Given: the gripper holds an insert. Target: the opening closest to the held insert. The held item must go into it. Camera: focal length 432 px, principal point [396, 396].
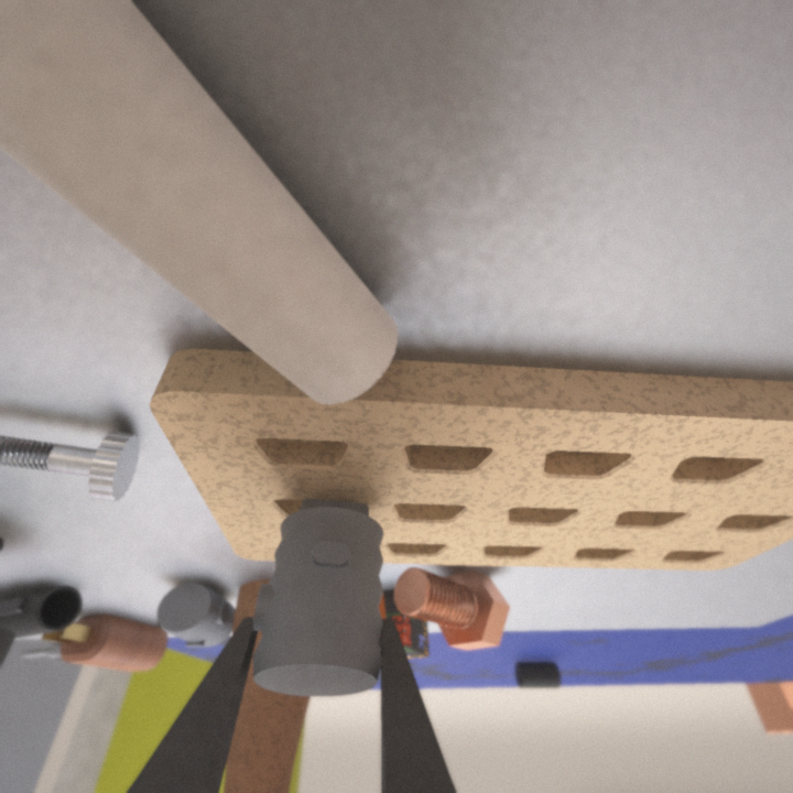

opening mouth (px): [312, 510]
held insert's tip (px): [334, 510]
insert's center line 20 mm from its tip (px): [325, 595]
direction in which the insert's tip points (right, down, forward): [-0.01, -0.66, 0.75]
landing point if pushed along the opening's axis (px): [335, 505]
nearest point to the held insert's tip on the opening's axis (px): [311, 514]
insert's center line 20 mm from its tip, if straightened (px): [326, 601]
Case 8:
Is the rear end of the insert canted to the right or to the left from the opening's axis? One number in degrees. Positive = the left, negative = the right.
1.2
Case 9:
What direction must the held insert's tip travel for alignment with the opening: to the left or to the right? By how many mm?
5 mm left
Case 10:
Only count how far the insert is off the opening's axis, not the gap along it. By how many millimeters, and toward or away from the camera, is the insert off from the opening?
3 mm toward the camera.
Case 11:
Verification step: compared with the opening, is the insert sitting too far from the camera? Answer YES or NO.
NO
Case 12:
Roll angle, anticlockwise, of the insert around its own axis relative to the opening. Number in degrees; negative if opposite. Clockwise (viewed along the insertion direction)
-5.4
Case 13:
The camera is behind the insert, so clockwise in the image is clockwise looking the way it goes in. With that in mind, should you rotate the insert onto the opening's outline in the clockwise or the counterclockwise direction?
Rotate it in the counterclockwise direction.
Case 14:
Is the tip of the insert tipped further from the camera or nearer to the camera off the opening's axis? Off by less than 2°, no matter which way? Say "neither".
further
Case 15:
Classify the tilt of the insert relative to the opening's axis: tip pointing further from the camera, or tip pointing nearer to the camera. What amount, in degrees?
9.4° further
